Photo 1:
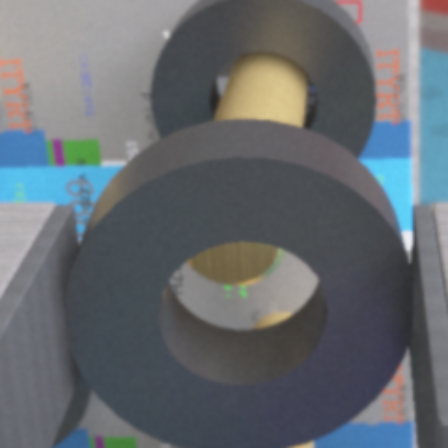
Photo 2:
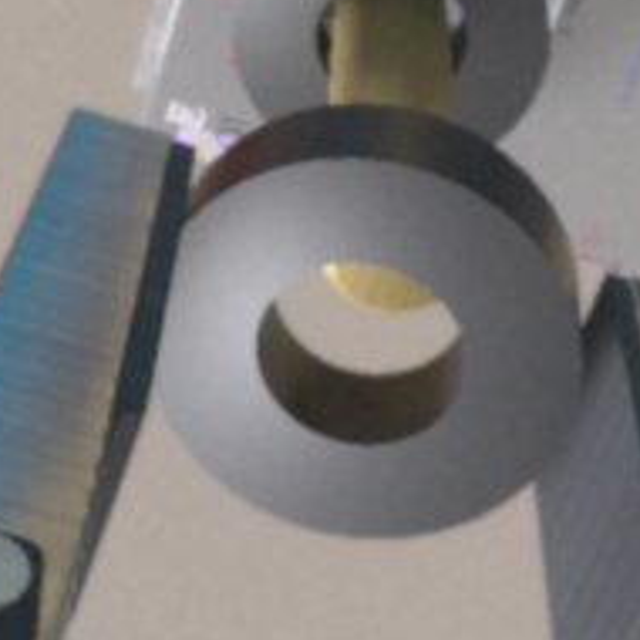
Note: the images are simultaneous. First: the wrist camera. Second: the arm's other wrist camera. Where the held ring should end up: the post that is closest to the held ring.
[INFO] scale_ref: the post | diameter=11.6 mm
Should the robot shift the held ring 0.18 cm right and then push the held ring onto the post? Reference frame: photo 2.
Not yet. Swing the held ring's rear end 5° right, pivoting on its leading end. Then make that move, and guide it straight on.

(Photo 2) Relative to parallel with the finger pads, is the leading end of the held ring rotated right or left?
right
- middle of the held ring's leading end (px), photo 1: [245, 264]
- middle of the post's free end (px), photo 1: [231, 242]
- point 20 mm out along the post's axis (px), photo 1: [203, 365]
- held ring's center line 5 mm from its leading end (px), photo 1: [244, 292]
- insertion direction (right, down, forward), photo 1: [0.00, -0.34, 0.94]
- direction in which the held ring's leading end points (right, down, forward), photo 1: [-0.09, -0.33, 0.94]
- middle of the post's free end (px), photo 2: [394, 258]
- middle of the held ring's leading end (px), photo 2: [370, 287]
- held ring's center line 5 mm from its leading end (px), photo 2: [364, 325]
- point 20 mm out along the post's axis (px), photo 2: [396, 426]
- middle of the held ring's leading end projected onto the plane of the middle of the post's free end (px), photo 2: [371, 254]
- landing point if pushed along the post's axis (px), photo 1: [249, 241]
